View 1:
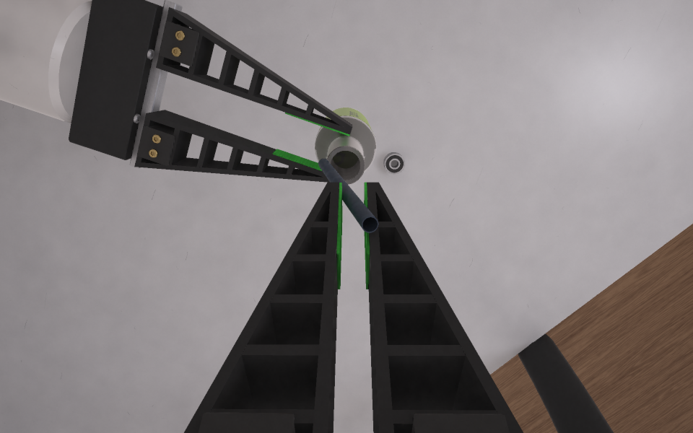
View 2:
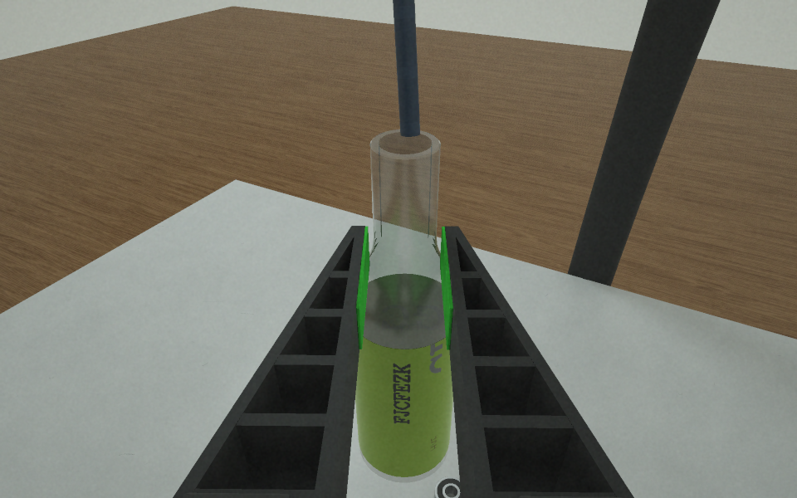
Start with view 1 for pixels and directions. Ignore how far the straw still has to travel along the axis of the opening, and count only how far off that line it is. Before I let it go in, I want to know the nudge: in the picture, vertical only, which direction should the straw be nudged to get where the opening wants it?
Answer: Down
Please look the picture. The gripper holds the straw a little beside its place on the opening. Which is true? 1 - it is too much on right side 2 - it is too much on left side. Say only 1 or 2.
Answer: 2
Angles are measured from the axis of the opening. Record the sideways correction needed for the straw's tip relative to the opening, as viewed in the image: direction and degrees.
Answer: Right, 11°
